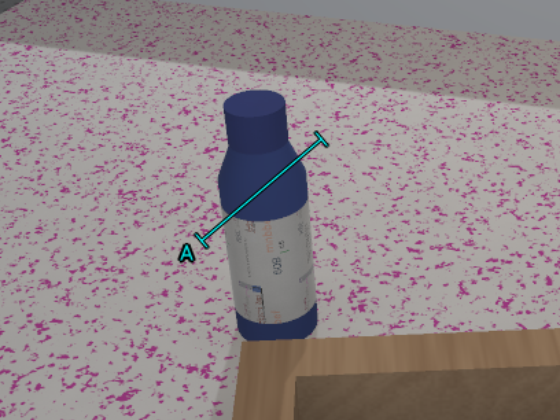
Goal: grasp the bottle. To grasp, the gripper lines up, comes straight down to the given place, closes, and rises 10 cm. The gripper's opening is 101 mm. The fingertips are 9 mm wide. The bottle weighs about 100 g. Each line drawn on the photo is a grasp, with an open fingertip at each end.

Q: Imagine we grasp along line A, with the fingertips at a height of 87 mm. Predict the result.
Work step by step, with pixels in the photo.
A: Open fingertips: (201, 240) and (321, 139)
Way in: clear.
The fingers overlap it by 38 mm from their tips.
Width at the pads: 40 mm
Once gripped, the pads press on it about 15° from head-on.
Weight: about 100 g
Center of mass: (268, 232), 7 mm horizontally from the middle of where it's gripped
The pads can hold that.
Answer: It's held firmly, and lifts cleanly.
